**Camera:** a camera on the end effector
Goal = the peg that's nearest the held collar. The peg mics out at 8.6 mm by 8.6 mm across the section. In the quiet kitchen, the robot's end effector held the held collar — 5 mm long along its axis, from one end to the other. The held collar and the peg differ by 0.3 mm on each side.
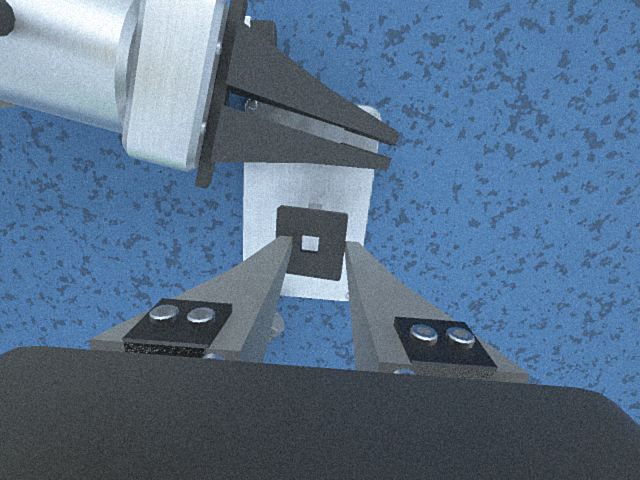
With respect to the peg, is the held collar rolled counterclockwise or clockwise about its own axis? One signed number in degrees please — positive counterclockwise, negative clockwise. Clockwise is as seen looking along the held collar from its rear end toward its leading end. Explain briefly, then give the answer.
Across its leading end, its midline runs from [277, 237] to [344, 246]
Matched to the peg, that would run from [277, 237] to [344, 246]
So it's rolled about 0°
Final answer: 0

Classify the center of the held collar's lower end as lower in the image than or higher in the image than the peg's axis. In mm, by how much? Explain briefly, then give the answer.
Leading end at [310, 242], peg at [314, 210]
Gap along the axis ≈ 31.6 mm
Pushed straight on, it lands at [313, 225]
Its miss has a component of 15.4 px down in the image
Scale that way ≈ 1.58 px/mm
Offset = 15.4 / 1.58 = 9.7 mm
Final answer: Lower, 9.7 mm

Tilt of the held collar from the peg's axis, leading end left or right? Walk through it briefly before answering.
Leading end at [310, 242]
10 mm back along its center line: [307, 248]
If it were straight, that would be at [309, 248]
The difference has a component of 2.8 px left
At about 2.01 px/mm, that's 2.8 / 2.01 = 1.4 mm
Its rear end leans asin(1.4 / 10) = 8° that way, so its leading end points right
Final answer: Right
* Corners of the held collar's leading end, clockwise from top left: [279, 204], [348, 213], [341, 278], [276, 268]
